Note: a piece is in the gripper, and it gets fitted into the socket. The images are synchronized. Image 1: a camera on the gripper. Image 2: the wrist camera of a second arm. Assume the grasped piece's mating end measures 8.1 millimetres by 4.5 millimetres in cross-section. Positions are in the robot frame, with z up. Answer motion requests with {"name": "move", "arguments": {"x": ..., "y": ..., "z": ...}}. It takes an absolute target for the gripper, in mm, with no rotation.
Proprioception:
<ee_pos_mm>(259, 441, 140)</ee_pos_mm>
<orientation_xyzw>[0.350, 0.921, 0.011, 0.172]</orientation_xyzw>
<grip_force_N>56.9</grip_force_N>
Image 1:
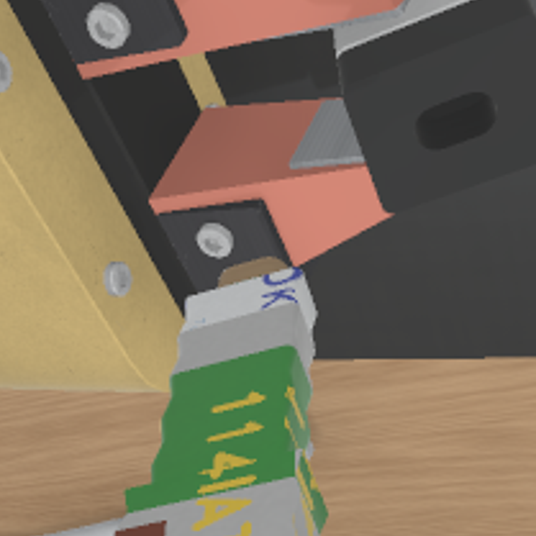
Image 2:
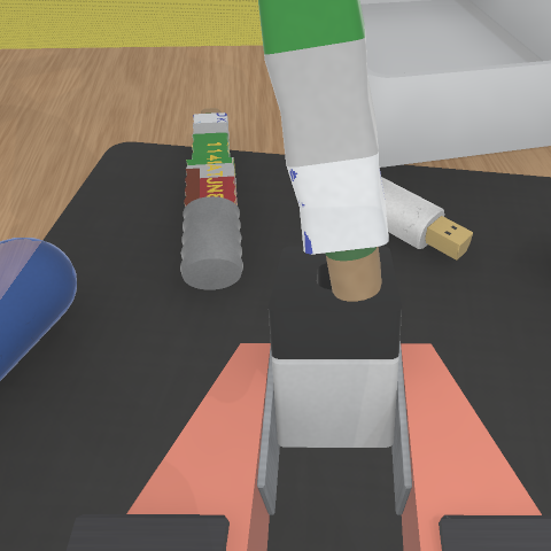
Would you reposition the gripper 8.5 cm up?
{"name": "move", "arguments": {"x": 259, "y": 441, "z": 225}}
